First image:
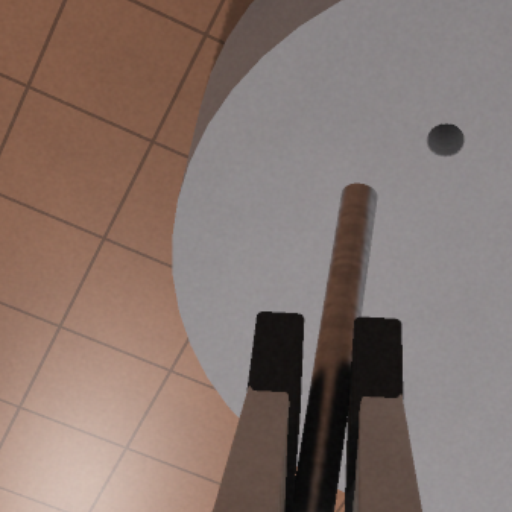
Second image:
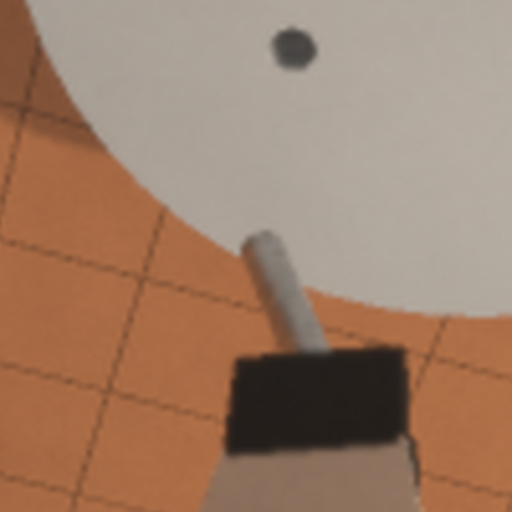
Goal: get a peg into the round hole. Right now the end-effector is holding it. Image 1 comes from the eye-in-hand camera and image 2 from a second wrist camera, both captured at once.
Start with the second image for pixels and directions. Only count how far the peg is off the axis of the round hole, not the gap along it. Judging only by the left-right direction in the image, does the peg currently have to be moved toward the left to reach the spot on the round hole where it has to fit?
No
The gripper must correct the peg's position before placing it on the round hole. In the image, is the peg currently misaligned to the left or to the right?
To the left
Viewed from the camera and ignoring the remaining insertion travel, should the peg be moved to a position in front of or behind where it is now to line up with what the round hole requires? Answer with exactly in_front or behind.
in_front
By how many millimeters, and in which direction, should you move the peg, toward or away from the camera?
11.5 mm toward the camera
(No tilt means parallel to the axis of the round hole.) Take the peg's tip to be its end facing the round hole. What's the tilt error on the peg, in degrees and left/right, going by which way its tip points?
18° left
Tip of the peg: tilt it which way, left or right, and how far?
18° to the right
